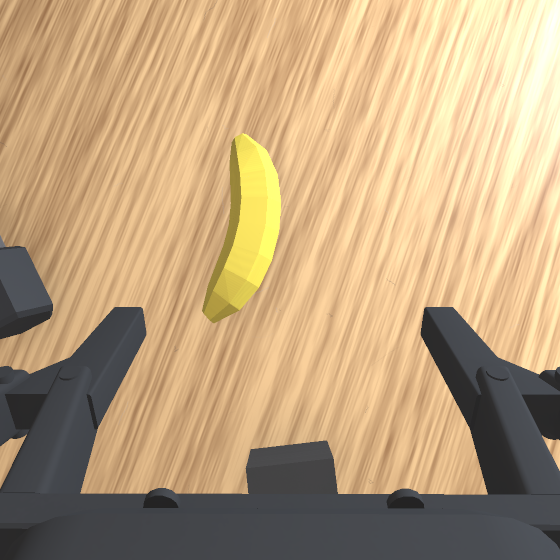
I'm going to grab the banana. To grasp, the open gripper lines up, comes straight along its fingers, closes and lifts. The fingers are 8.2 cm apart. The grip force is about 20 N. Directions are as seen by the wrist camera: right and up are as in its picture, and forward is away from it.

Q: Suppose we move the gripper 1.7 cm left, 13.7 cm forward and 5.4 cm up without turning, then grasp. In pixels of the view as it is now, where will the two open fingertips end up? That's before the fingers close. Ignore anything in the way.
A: [184, 209] and [321, 209]

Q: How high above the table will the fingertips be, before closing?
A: 3.9 cm

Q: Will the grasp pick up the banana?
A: No

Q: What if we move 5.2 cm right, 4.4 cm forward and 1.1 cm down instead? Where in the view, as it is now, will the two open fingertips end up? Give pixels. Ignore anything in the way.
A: [310, 339] and [519, 339]

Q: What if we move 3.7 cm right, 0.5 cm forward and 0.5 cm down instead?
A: [268, 337] and [536, 337]
